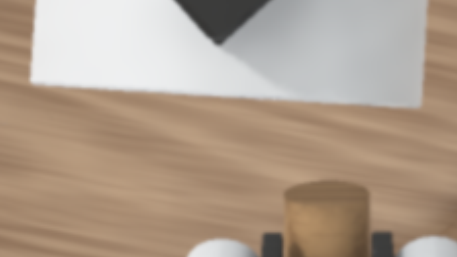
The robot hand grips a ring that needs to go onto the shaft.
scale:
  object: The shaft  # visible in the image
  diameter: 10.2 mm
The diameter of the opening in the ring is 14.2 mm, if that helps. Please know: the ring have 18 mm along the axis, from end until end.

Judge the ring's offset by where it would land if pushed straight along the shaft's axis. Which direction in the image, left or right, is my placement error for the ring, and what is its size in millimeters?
Left, 11.4 mm
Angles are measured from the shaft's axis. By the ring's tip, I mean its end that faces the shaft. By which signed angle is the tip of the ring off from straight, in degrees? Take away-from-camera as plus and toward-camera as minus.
-12°
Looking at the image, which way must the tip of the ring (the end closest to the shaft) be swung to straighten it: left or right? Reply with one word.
right
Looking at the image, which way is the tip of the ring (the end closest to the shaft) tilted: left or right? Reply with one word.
left
